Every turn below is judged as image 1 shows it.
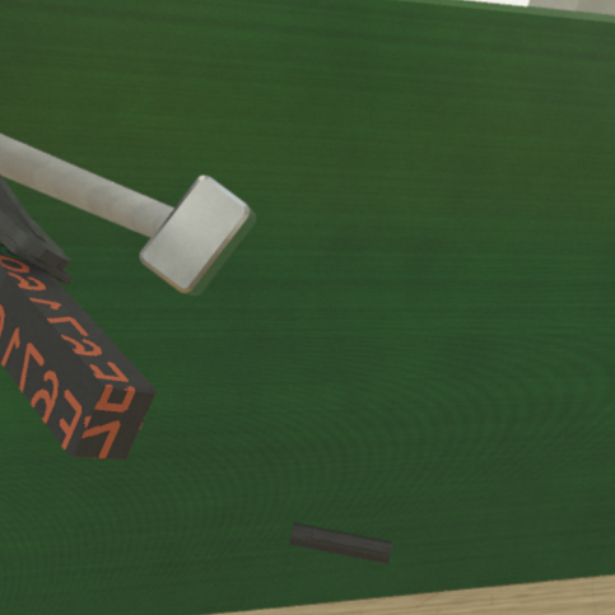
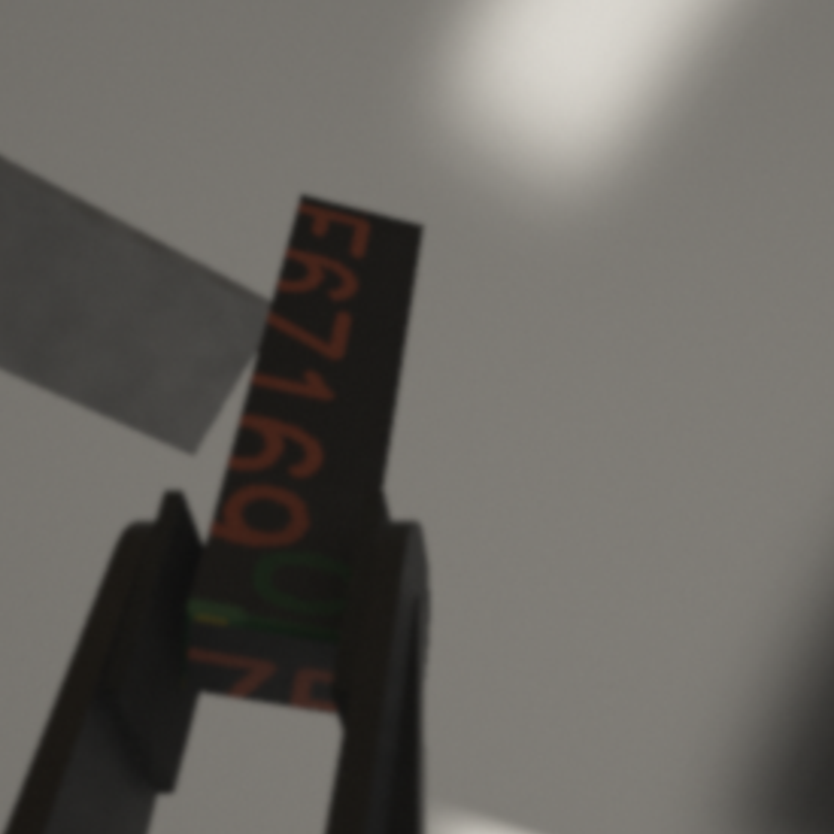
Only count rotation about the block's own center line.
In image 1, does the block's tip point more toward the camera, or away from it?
toward

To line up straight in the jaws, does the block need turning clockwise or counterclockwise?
clockwise
